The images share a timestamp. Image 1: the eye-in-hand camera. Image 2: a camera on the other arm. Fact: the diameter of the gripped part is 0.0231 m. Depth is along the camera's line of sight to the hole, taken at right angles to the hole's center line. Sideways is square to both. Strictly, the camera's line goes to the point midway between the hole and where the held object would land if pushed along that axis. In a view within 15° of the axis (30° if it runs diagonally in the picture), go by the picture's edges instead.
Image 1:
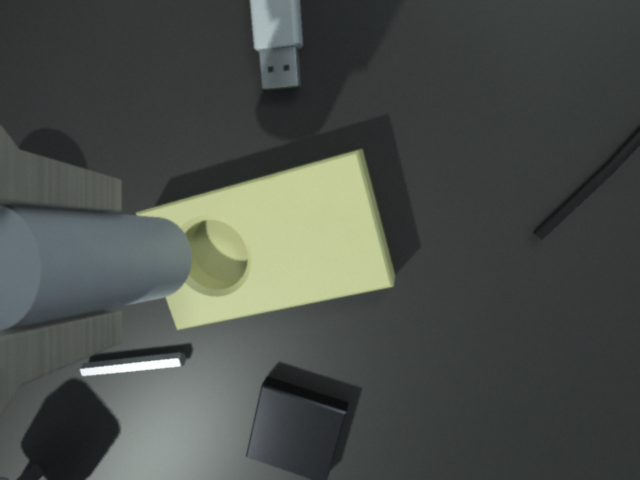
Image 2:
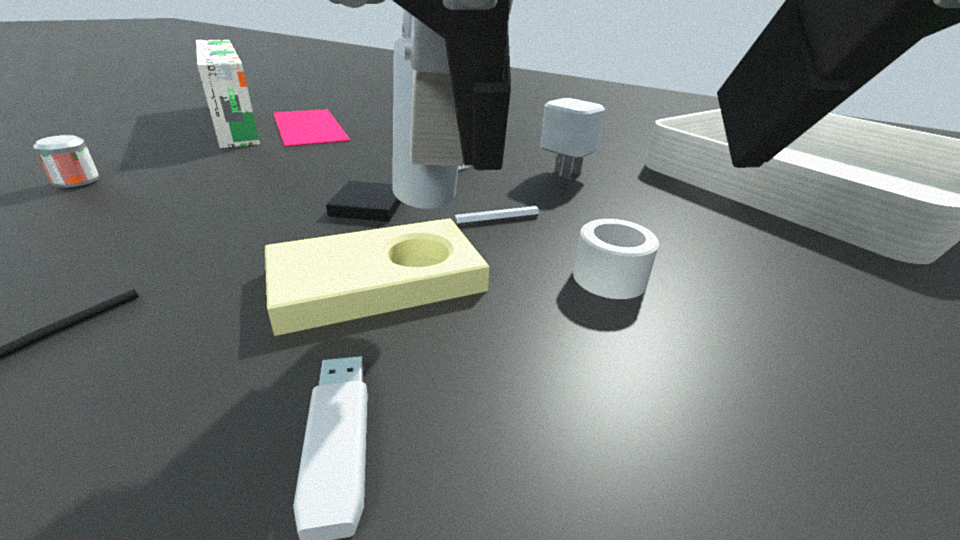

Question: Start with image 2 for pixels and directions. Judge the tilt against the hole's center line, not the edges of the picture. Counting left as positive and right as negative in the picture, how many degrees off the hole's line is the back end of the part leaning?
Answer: -4°

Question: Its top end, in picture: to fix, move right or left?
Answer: left

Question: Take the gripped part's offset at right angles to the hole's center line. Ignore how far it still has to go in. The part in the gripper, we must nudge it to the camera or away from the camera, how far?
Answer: Away from the camera, 8 mm.

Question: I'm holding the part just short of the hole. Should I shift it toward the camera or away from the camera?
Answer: I should shift it away from the camera.

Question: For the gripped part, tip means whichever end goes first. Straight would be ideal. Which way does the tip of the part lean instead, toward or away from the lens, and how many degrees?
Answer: Away from the lens, 13°

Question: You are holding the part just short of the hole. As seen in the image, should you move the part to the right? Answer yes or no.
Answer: No

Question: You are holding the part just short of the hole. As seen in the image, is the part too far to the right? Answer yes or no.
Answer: Yes
